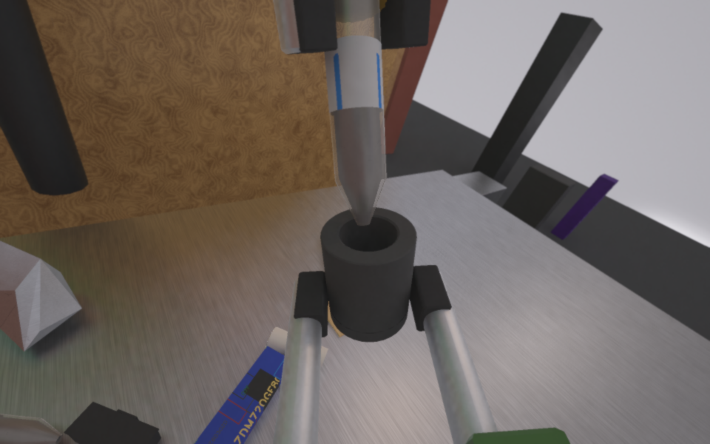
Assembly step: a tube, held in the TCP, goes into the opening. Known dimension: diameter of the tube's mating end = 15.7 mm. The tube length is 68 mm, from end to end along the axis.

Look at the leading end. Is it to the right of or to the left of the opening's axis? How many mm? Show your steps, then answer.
Leading end at [363, 224], opening at [368, 231]
Gap along the axis ≈ 2.2 mm
Pushed straight in, it lands at [363, 229]
Its miss has a component of 4.6 px to the left
Scale that way ≈ 3.13 px/mm
Offset = 4.6 / 3.13 = 1.5 mm
Answer: 1.5 mm left

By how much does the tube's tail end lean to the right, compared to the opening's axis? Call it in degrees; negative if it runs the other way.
-3

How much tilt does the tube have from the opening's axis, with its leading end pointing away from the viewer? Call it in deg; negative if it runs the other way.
-21

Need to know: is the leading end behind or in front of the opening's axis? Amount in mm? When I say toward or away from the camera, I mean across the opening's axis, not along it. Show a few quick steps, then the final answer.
Leading end at [363, 224], opening at [368, 231]
Gap along the axis ≈ 2.2 mm
Pushed straight in, it lands at [363, 229]
Its miss has a component of 1.7 px away from the viewer
Scale that way ≈ 1.85 px/mm
Offset = 1.7 / 1.85 = 0.9 mm
Answer: 0.9 mm behind
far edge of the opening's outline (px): [367, 215]
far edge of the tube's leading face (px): [363, 222]
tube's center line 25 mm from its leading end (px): [358, 142]
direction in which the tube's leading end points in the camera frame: [0.07, 0.97, 0.23]
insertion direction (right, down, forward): [0.03, 0.82, 0.57]
